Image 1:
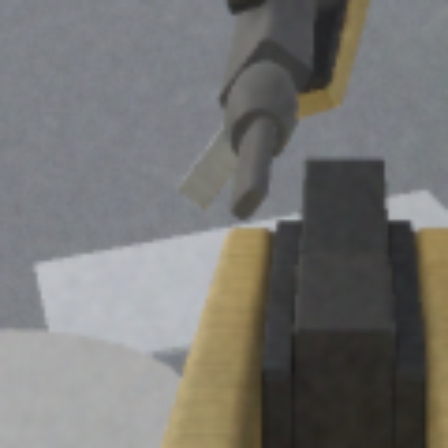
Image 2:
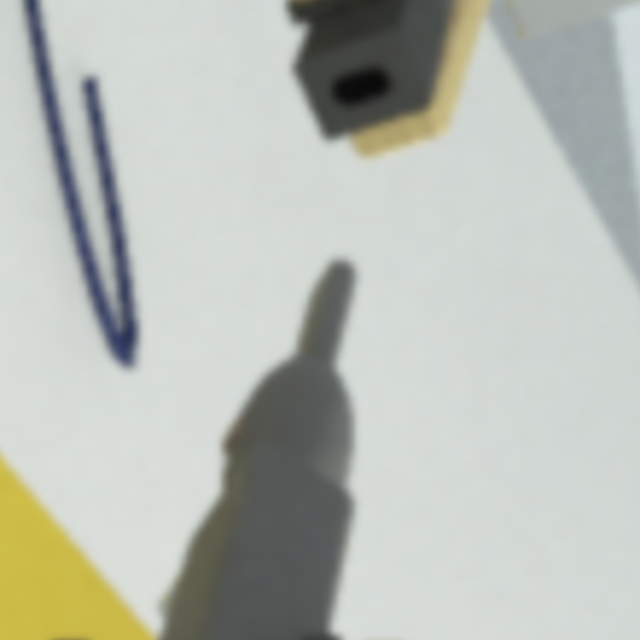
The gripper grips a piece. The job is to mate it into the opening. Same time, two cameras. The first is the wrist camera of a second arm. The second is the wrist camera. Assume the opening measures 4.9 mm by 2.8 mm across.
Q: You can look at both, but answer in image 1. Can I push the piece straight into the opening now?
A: Not yet. Twist the piece 37° clockwise, as seen from its tail end. Shift the piece 8.7 mm right and 5.1 mm toward the camera. Then slide it straight in.
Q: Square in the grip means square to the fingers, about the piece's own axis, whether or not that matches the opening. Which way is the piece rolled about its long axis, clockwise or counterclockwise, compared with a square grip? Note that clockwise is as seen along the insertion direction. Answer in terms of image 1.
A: clockwise
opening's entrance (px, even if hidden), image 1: (344,210)
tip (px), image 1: (248,204)
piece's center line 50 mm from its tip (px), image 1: (273,25)
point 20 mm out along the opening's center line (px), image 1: (344,116)
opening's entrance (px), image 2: (361,86)
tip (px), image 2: (336,277)
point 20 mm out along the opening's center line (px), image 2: (324,213)
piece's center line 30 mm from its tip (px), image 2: (268,535)
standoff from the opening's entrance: 10.6 mm
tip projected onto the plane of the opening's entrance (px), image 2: (354,206)
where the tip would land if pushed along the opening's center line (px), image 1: (239,261)
